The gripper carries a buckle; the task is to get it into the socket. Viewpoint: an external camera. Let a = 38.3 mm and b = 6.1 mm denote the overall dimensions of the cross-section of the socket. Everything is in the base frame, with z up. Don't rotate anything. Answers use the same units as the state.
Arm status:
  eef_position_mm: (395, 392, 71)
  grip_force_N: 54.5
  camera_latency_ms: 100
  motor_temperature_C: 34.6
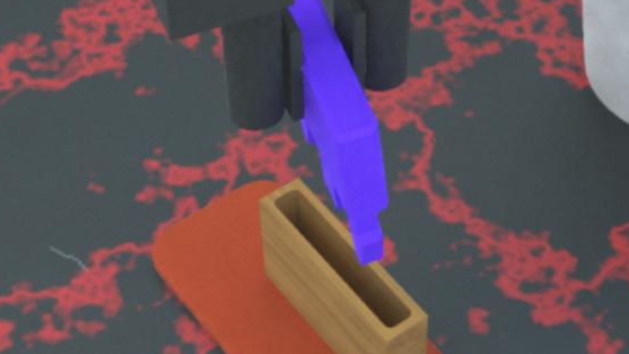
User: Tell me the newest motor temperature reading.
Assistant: 34.6 C
